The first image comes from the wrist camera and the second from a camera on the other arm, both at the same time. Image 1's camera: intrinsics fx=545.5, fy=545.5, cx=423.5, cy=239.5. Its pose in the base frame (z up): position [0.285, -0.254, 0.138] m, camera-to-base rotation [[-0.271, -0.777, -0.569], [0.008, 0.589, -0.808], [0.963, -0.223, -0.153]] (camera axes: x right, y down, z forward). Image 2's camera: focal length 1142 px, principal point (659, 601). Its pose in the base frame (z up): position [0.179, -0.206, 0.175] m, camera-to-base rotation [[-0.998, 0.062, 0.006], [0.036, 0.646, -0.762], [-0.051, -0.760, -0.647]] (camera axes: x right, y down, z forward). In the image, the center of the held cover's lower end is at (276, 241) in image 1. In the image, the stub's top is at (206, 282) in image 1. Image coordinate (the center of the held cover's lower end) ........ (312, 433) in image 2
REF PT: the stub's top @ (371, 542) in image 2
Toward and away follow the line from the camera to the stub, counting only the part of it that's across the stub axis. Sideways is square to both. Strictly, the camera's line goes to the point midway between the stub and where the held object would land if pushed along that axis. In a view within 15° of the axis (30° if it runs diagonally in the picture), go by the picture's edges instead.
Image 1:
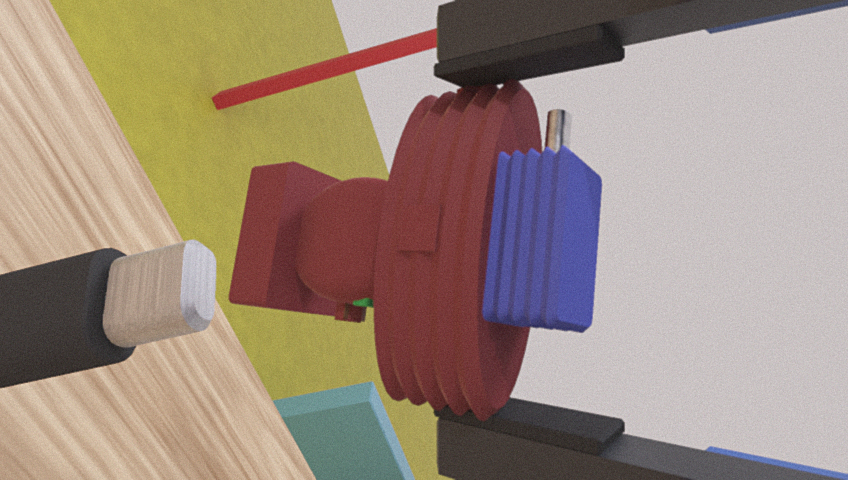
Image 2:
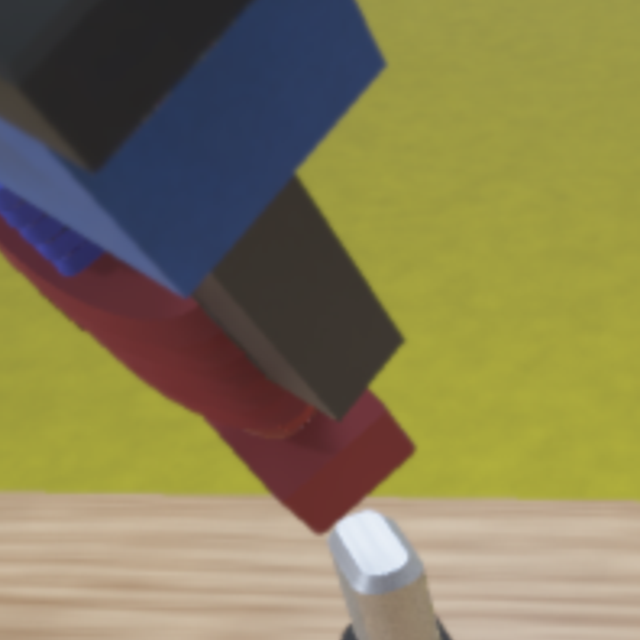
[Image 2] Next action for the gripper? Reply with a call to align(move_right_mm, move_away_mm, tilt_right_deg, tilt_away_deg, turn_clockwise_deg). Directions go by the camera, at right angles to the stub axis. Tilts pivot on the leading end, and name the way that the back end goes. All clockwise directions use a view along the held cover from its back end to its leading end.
align(3.9, -3.3, 16, 26, 10)
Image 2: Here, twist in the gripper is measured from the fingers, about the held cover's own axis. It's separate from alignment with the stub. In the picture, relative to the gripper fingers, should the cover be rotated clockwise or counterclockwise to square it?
It should be rotated counterclockwise.
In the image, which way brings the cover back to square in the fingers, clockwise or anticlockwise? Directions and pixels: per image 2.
anticlockwise
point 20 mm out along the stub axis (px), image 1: (291, 262)
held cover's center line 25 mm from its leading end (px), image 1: (363, 241)
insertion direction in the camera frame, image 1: [-0.96, 0.22, 0.15]
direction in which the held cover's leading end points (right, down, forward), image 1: [-0.80, 0.00, 0.60]
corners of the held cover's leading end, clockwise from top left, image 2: (209, 417), (305, 333), (421, 450), (320, 540)
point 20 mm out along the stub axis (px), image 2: (340, 428)
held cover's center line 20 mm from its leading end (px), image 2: (243, 358)
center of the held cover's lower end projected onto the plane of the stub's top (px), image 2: (342, 536)
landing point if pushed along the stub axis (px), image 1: (198, 260)
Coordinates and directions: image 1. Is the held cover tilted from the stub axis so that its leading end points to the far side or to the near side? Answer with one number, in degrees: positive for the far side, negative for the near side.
29
